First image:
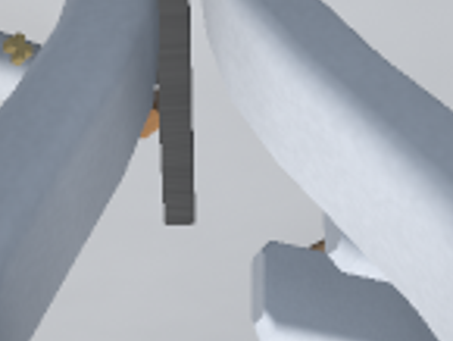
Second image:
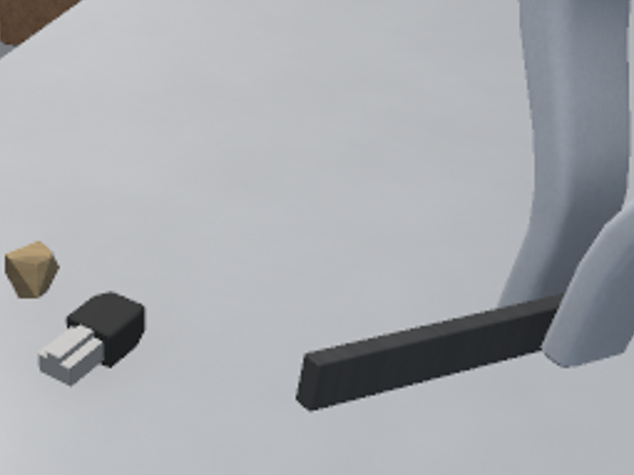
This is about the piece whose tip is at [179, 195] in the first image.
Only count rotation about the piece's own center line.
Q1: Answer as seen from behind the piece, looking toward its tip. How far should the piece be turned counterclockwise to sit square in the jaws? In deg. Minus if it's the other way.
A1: 5
